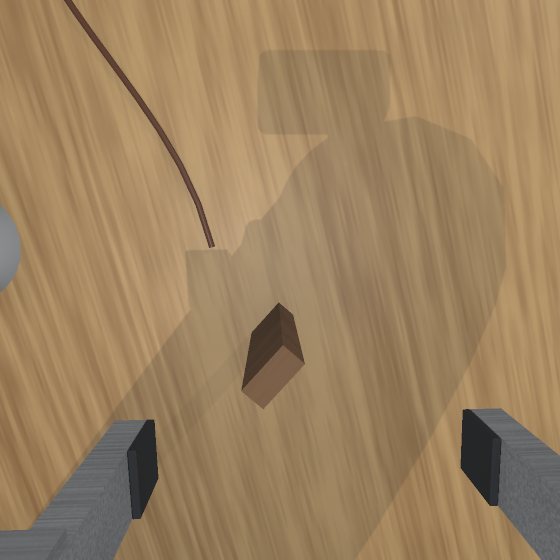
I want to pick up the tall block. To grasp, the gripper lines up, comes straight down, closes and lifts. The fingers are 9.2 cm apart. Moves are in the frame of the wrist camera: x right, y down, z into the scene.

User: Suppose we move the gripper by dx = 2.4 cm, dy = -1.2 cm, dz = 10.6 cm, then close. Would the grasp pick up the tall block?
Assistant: No
